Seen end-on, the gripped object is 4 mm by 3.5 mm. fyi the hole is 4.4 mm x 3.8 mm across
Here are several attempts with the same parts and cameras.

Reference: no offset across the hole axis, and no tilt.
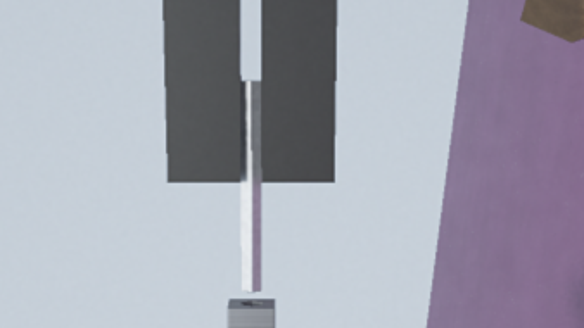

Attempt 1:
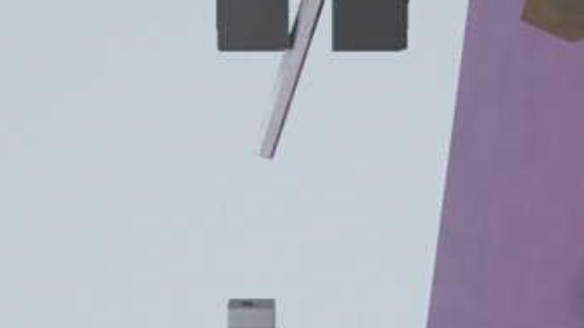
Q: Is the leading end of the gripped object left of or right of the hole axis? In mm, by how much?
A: Right, 1.9 mm
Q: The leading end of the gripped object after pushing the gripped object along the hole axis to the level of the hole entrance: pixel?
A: [262, 295]
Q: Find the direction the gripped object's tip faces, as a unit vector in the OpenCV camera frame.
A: [-0.32, 0.91, 0.25]
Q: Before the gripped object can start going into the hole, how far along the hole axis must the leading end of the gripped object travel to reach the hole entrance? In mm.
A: 24.8 mm

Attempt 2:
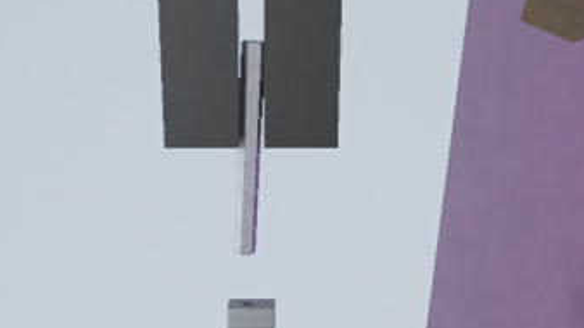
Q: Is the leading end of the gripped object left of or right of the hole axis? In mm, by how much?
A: Left, 1.3 mm
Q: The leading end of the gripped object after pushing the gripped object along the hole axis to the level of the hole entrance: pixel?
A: [244, 302]
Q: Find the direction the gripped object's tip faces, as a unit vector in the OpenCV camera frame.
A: [-0.05, 0.92, 0.39]
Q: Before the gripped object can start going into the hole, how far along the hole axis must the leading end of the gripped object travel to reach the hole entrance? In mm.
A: 8.7 mm

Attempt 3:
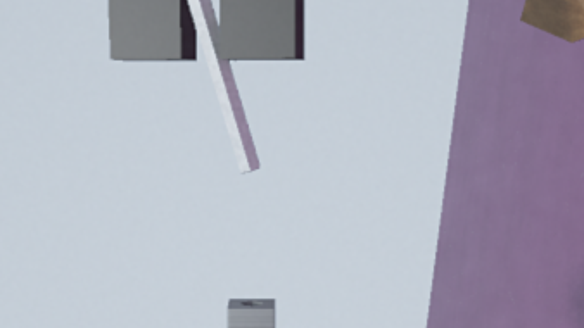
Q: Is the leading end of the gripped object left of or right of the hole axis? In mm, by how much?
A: 0.0 mm
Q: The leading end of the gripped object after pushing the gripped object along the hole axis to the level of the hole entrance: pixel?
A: [251, 300]
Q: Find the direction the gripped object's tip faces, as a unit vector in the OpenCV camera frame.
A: [0.29, 0.91, 0.31]
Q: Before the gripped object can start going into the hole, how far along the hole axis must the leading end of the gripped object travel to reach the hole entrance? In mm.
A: 22.8 mm
